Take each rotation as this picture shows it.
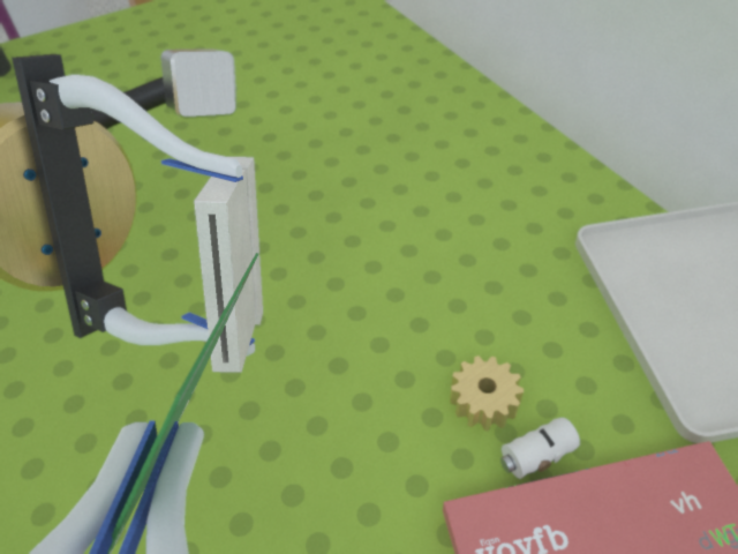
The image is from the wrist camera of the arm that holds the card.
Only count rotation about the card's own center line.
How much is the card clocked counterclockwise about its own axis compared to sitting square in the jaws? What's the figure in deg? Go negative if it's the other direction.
-26
